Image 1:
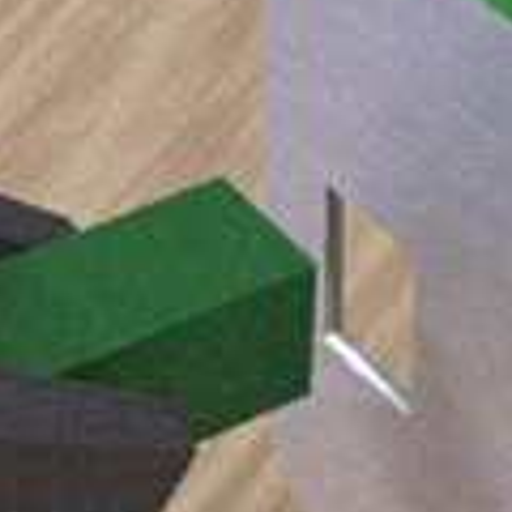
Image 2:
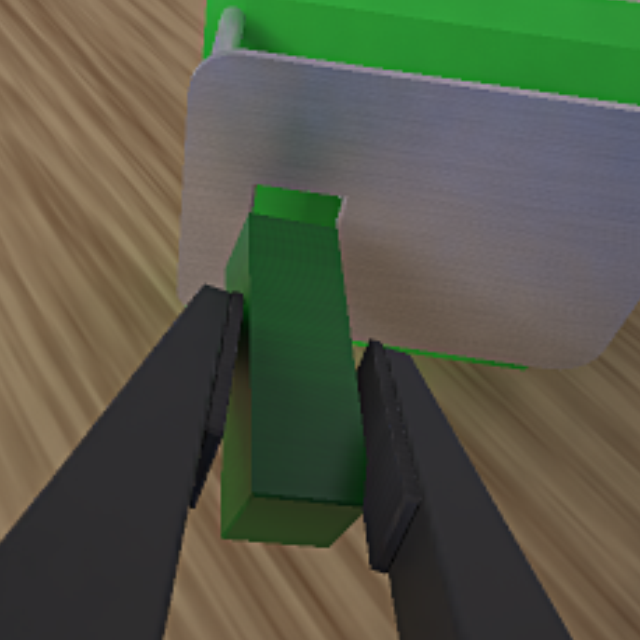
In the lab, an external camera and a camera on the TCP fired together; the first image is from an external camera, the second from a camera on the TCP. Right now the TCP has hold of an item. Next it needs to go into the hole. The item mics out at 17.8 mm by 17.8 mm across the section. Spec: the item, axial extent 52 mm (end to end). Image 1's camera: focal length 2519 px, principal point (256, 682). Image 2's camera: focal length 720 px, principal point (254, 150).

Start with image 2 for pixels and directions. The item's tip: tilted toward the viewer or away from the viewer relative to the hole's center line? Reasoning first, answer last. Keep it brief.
If it were straight, the item would be seen about 47° from end-on
It's seen about 51° from end-on
Its tail end leans 51 - 47 = 4° away from the viewer, so its tip points toward the viewer
=> toward
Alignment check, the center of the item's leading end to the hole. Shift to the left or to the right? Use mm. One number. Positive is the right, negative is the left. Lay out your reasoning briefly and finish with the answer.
Tip at (279, 247), hole at (293, 223)
Gap along the axis ≈ 10.5 mm
Pushed straight in, it lands at (283, 210)
Its miss has a component of 12.0 px to the left
Scale that way ≈ 4.74 px/mm
Offset = 12.0 / 4.74 = 2.5 mm
=> 2.5
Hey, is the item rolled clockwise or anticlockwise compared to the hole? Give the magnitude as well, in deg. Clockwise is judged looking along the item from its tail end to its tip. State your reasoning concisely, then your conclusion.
Across its tip, its midline runs from (238, 240) to (319, 254)
Matched to the hole, that would run from (237, 245) to (321, 249)
So it's rolled about 10° clockwise
=> clockwise, 10°
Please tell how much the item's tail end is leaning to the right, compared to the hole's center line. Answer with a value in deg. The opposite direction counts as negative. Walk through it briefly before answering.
Tip at (279, 247)
50 mm back along its center line: (293, 512)
If it were straight, that would be at (255, 499)
The difference has a component of 39.1 px to the right
At about 6.83 px/mm, that's 39.1 / 6.83 = 5.7 mm
Its tail end leans asin(5.7 / 50) = 7° that way, so its tip points to the left
=> 7
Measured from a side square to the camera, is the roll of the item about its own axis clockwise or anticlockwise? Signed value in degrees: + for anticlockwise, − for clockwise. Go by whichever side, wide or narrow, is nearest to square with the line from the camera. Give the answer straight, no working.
-19
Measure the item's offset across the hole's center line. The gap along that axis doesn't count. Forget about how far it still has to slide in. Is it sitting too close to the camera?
Yes
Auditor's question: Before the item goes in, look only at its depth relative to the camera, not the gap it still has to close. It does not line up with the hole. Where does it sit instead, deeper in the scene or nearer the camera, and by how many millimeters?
Nearer the camera, 3.5 mm
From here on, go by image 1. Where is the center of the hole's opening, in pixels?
(367, 299)
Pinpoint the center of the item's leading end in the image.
(269, 284)
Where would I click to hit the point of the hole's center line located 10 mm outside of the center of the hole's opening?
(285, 321)
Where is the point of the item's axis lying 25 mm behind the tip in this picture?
(69, 367)
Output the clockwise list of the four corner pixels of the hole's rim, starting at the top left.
(328, 190), (411, 261), (407, 409), (327, 335)
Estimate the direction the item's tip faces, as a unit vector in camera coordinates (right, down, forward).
[0.83, -0.41, 0.39]
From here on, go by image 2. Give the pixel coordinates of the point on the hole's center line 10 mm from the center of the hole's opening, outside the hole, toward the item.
(291, 258)
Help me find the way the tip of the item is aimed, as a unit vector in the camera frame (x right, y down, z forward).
[-0.02, -0.69, 0.72]
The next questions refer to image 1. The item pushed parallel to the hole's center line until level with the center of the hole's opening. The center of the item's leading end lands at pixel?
(355, 261)
